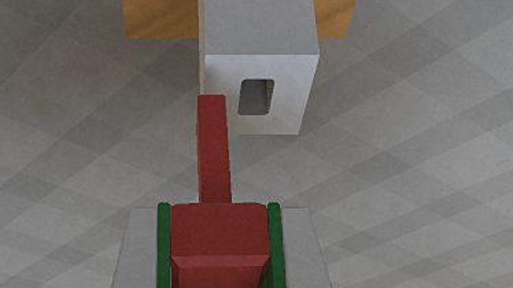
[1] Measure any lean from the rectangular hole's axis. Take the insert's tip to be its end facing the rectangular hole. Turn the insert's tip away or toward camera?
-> toward
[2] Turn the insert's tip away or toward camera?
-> toward
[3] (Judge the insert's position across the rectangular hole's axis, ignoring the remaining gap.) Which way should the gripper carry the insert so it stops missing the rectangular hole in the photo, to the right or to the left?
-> It should carry it to the right.
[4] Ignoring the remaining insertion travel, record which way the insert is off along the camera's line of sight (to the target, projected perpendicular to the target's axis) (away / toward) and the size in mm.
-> Toward, 7.1 mm
